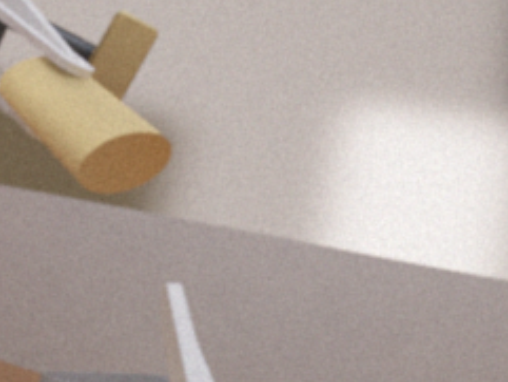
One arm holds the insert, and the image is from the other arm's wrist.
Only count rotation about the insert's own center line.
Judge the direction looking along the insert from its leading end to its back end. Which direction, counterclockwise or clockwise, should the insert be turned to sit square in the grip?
Clockwise
